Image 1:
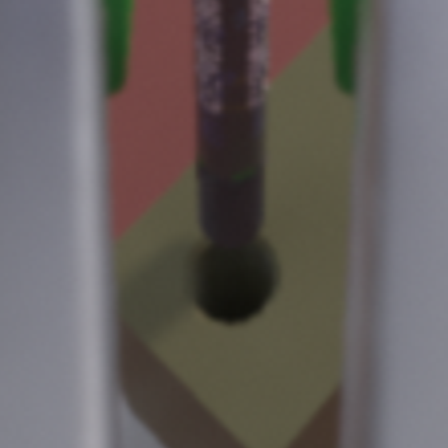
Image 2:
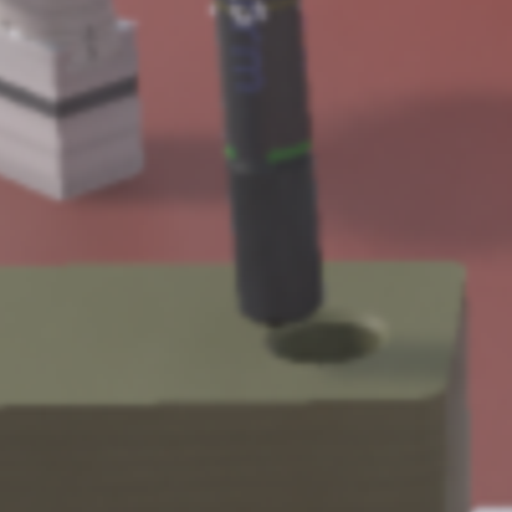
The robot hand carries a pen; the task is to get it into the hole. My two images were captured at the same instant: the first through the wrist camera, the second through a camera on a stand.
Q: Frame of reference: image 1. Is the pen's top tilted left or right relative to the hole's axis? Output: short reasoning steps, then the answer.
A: Bottom at [230, 218]
30 mm back along its center line: [230, 63]
If it were straight, that would be at [204, 59]
The difference has a component of 25.4 px right
At about 10.26 px/mm, that's 25.4 / 10.26 = 2.5 mm
Its top leans asin(2.5 / 30) = 5° that way, so its bottom points left
Final answer: Right
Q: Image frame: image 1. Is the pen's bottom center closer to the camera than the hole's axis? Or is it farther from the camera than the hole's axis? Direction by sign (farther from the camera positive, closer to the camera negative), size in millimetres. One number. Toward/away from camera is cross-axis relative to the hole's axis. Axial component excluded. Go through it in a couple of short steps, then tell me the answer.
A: Image 1: bottom at [230, 218], hole at [231, 276]
Image 2: bottom at [282, 315], hole at [327, 337]
Let g be the gap along the axis, d the offset away from image 1's camera, and s the offset to the right in image 1
s ≈ 1.0 mm
In image 1 it looks 5.4 mm out along the axis: 0.45 g + 0.89 d = 5.4
In image 2 it looks 2.1 mm out along the axis: 0.9 g - 0.31 d + 0.29 s = 2.1
Solving: g = 3.5 mm, d = 4.3 mm
Final answer: 4.3
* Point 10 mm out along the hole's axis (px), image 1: [222, 228]
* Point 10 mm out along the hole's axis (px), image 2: [323, 230]
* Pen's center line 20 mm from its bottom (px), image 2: [264, 90]
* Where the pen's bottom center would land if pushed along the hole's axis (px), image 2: [284, 352]
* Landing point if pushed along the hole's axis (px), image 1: [233, 235]
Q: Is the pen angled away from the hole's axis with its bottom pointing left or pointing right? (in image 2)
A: Right
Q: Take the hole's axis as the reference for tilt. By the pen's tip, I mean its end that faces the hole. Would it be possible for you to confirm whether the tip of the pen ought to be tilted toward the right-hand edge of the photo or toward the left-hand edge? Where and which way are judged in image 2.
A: It ought to be tilted toward the left-hand edge.
